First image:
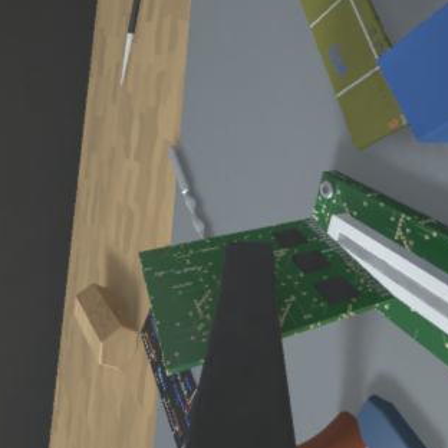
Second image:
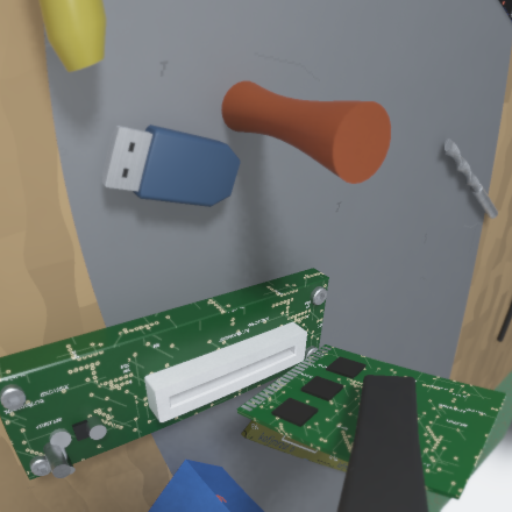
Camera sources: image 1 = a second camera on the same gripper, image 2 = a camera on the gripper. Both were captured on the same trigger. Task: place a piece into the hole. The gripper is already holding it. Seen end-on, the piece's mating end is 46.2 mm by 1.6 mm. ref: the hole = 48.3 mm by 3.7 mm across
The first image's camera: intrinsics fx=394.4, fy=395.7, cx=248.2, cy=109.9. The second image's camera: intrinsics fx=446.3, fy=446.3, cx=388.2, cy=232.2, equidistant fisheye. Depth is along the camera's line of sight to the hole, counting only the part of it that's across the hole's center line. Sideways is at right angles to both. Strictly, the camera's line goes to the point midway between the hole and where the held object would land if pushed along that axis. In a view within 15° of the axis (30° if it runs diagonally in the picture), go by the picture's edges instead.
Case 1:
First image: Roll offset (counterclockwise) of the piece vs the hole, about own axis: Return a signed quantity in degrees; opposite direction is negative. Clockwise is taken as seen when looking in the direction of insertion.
0

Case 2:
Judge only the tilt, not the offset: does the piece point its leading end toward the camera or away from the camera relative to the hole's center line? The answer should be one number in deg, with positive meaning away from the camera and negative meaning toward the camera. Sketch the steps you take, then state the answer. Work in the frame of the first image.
If it were straight, the piece would be seen about 41° from end-on
It's seen about 57° from end-on
Its tail end leans 57 - 41 = 16° away from the camera, so its leading end points toward the camera
So: -16

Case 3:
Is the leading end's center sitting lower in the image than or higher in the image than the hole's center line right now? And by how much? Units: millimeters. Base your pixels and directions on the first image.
Higher, 9.5 mm

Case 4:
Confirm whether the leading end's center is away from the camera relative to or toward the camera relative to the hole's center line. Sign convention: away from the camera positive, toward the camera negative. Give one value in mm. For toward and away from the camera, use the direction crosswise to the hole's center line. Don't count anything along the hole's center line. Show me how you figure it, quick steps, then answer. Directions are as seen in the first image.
The first image: leading end at (347, 253), hole at (392, 273)
The second image: leading end at (285, 375), hole at (238, 375)
Let g be the gap along the axis, d the offset away from the first image's camera, and s the offset downward in the first image
s ≈ -9.5 mm
In the first image it looks 11.4 mm out along the axis: 0.6 g + 0.8 d + 0.04 s = 11.4
In the second image it looks 10.9 mm out along the axis: 0.79 g - 0.1 d - 0.61 s = 10.9
Solving: g = 7.6 mm, d = 9.0 mm
So: 9.0

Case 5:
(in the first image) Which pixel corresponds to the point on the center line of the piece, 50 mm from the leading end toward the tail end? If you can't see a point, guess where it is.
(205, 288)

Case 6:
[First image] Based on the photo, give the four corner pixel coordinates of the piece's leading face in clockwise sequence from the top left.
(312, 218), (395, 296), (394, 300), (311, 221)

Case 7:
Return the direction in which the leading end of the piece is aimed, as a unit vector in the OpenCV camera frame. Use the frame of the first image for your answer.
[0.92, -0.07, 0.38]

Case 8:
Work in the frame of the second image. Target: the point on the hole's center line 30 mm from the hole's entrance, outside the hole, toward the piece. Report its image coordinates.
(301, 432)

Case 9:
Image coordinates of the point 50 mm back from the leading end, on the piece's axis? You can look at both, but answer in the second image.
(432, 425)

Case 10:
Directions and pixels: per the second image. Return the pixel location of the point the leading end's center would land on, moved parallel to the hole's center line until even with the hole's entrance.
(270, 362)

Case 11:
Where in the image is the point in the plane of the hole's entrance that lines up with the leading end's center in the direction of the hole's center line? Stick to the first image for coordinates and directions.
(361, 249)

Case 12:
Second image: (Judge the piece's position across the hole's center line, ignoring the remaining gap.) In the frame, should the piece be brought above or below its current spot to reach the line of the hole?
Below

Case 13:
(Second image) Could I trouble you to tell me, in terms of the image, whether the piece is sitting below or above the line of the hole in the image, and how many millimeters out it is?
Above, 10.1 mm
